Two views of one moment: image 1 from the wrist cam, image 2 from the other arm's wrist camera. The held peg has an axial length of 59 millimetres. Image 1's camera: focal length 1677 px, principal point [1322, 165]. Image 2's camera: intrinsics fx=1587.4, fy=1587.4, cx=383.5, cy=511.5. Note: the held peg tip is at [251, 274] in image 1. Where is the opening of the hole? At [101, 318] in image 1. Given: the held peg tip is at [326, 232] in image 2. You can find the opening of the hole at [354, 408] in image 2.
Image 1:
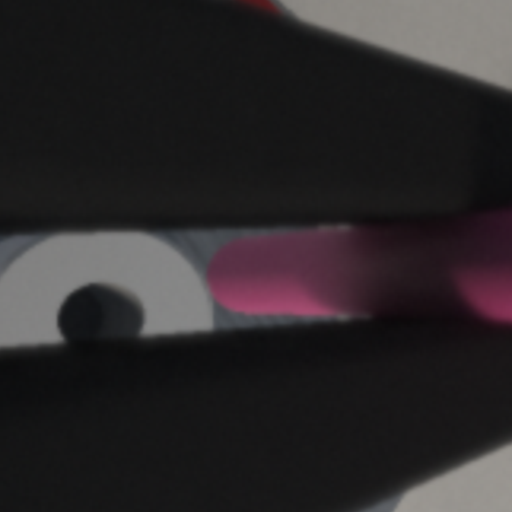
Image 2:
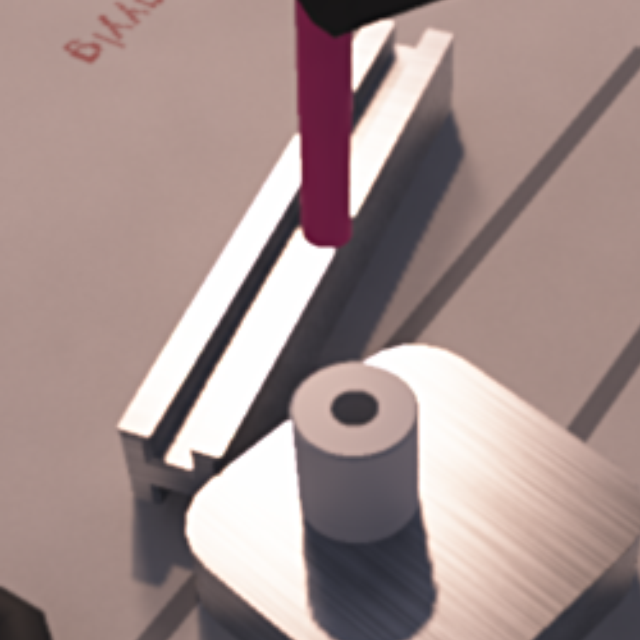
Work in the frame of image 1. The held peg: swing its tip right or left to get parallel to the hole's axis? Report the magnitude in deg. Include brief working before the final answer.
Tip at [251, 274]
30 mm back along its center line: [417, 268]
If it were straight, that would be at [443, 264]
The difference has a component of 26.2 px left
At about 24.23 px/mm, that's 26.2 / 24.23 = 1.1 mm
Its tail end leans asin(1.1 / 30) = 2° that way, so its tip points right
Answer: 2° left
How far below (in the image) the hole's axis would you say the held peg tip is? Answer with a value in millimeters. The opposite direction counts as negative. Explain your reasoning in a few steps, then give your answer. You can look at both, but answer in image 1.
Tip at [251, 274], hole at [101, 318]
Gap along the axis ≈ 25.8 mm
Pushed straight in, it lands at [141, 280]
Its miss has a component of 37.6 px up in the image
Scale that way ≈ 15.03 px/mm
Offset = 37.6 / 15.03 = 2.5 mm
Answer: -2.5
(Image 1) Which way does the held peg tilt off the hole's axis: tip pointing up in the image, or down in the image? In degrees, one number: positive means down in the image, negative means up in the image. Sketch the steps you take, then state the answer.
Tip at [251, 274]
30 mm back along its center line: [417, 268]
If it were straight, that would be at [443, 264]
The difference has a component of 4.9 px down in the image
At about 22.63 px/mm, that's 4.9 / 22.63 = 0.2 mm
Its tail end leans asin(0.2 / 30) = 0° that way
Answer: 0
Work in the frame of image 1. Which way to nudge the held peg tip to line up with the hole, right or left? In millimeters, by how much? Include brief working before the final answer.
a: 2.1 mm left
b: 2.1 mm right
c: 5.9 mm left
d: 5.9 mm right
Tip at [251, 274], hole at [101, 318]
Gap along the axis ≈ 25.8 mm
Pushed straight in, it lands at [141, 280]
Its miss has a component of 37.8 px right
Scale that way ≈ 18.04 px/mm
Offset = 37.8 / 18.04 = 2.1 mm
Answer: a
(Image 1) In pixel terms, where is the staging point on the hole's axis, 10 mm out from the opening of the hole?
[137, 318]
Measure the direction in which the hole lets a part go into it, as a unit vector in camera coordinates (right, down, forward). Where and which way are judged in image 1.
[-0.72, 0.06, 0.69]
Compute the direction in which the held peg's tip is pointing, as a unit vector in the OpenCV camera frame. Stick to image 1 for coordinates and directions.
[-0.70, 0.06, 0.71]
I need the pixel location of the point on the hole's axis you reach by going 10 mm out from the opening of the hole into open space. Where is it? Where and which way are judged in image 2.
[351, 337]
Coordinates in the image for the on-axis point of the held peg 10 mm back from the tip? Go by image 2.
[325, 137]
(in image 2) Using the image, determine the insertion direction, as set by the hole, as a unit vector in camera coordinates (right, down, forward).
[0.01, 0.61, 0.80]
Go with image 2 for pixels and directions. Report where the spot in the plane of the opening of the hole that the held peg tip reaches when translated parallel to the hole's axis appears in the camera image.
[338, 430]
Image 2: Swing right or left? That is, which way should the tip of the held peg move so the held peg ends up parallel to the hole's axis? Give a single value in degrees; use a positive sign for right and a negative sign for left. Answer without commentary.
2
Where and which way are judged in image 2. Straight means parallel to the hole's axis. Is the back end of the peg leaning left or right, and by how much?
Right, 2°
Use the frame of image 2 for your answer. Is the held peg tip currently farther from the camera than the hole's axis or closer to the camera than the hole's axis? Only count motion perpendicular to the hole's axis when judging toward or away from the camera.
closer
